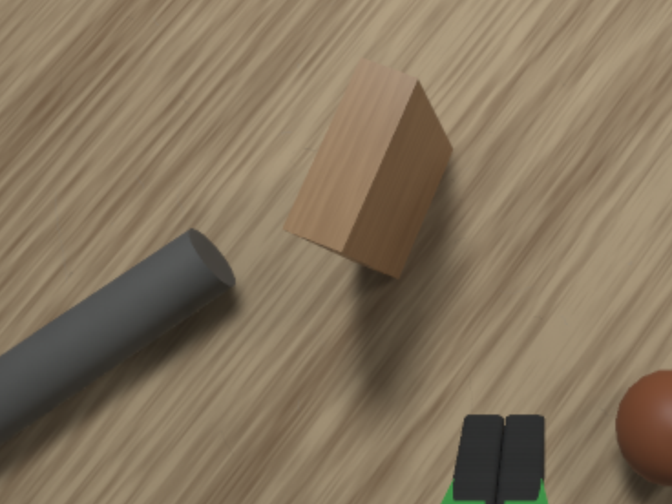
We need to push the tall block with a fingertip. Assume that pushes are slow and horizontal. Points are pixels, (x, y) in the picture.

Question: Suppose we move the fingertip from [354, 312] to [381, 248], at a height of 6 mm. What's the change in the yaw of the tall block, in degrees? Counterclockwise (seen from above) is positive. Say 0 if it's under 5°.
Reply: 0
